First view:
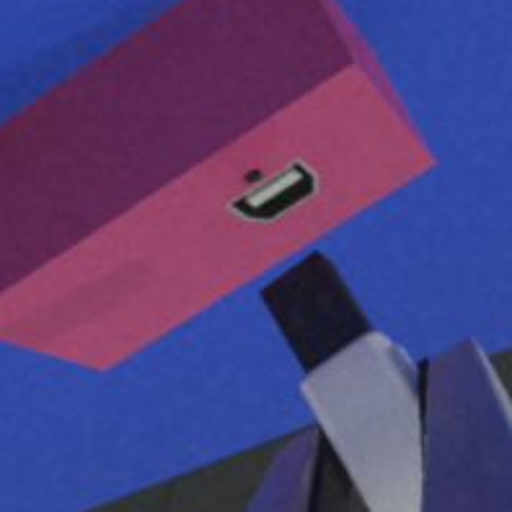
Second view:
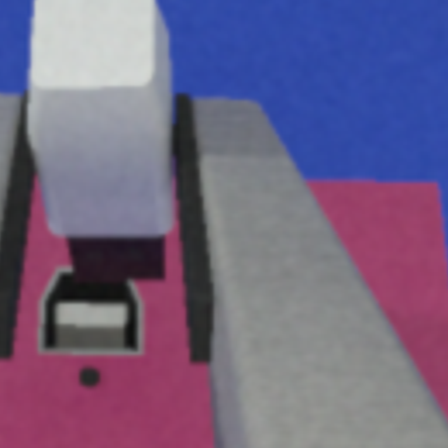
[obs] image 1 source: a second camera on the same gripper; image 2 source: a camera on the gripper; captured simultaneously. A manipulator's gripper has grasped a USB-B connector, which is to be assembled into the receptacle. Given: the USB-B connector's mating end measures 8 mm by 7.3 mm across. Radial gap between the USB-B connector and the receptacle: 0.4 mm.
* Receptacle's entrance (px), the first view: (277, 194)
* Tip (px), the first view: (300, 279)
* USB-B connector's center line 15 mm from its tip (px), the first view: (364, 387)
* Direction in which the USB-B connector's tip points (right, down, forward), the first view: [-0.49, -0.81, 0.33]
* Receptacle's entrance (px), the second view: (91, 310)
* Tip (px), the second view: (120, 245)
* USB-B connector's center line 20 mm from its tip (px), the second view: (106, 135)
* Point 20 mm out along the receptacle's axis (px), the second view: (92, 202)
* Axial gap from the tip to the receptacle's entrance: 0.92 cm
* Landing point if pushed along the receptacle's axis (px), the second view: (118, 293)
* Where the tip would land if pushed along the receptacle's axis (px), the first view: (266, 211)
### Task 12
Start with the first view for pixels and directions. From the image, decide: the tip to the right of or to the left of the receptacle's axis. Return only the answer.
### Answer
Left
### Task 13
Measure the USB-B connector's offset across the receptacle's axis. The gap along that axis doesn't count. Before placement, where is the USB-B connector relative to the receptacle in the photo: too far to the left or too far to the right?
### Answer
It's too far to the left.
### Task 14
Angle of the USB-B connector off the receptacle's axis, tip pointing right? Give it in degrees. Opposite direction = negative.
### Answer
-4
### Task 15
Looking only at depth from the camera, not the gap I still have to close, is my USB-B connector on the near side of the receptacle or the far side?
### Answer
It's on the far side.
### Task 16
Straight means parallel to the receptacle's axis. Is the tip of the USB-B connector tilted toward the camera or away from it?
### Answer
away
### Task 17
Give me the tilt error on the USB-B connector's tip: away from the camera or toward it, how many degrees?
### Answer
Away from the camera, 4°
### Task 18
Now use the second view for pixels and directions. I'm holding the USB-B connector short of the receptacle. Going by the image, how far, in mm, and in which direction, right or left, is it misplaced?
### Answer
2.5 mm, right
